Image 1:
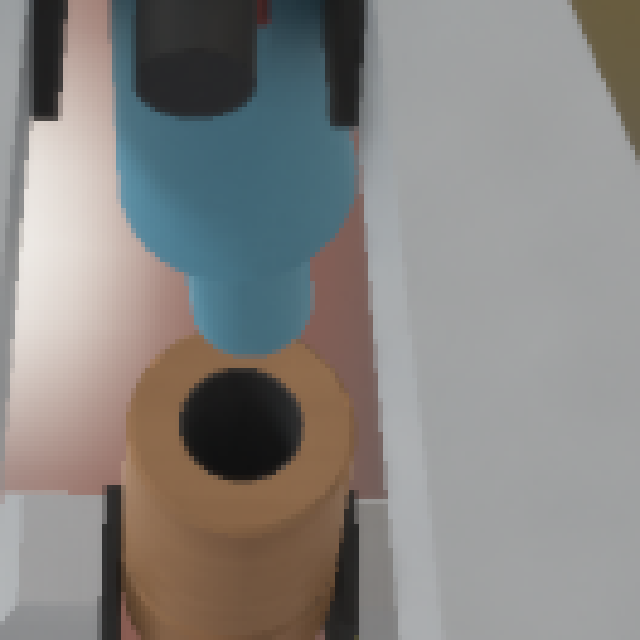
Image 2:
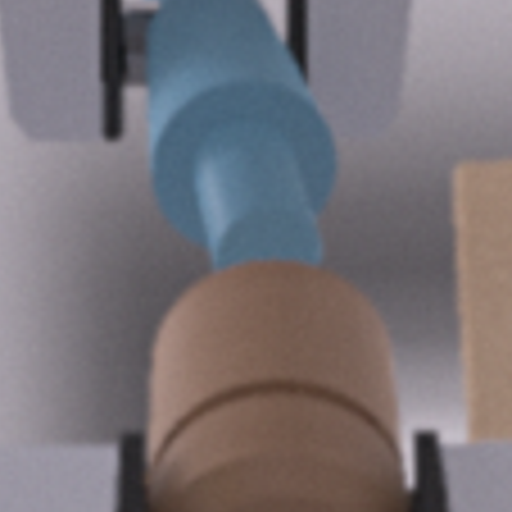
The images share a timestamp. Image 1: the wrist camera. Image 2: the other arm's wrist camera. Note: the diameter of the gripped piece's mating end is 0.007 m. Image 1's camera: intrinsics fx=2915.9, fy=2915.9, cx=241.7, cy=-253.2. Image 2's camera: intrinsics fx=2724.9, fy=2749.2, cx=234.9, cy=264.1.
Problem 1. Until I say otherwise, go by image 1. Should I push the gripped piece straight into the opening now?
No. Swing the gripped piece's back end 6 degrees to the right, pivoting on its leading end. Then slide it straight in.
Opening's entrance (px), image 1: (241, 424)
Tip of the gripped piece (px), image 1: (252, 305)
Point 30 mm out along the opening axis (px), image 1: (266, 160)
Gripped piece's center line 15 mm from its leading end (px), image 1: (236, 165)
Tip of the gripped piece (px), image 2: (268, 256)
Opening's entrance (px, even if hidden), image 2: (272, 364)
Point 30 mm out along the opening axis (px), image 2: (265, 158)
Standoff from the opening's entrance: 14.6 mm
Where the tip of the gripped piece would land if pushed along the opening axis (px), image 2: (272, 364)
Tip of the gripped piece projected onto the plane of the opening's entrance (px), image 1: (241, 424)
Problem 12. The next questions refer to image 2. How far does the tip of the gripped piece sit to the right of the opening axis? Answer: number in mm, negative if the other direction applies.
0.0
